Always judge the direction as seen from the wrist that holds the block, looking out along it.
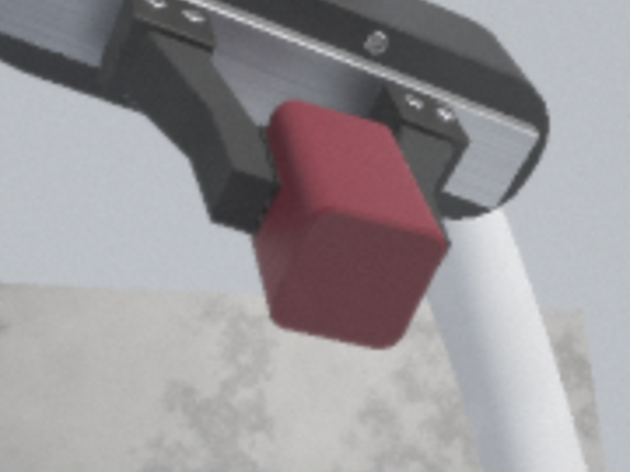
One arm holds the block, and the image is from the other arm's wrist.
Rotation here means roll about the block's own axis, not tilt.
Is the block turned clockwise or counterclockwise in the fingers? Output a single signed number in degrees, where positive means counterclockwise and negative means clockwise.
-4
